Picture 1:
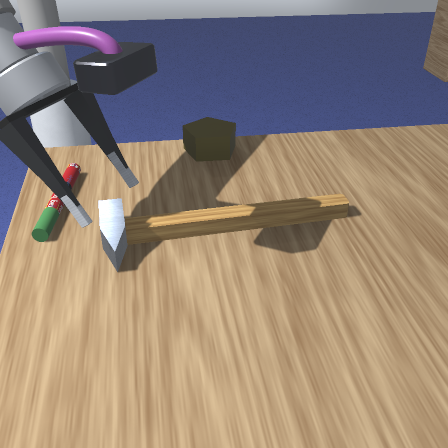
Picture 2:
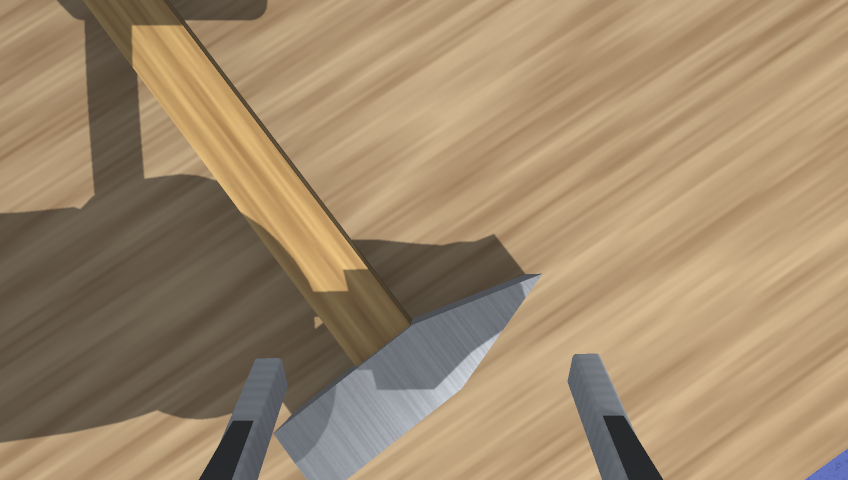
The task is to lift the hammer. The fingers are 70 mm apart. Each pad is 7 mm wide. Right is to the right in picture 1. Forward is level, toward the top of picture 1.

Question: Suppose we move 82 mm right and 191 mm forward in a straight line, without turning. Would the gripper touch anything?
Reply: No.
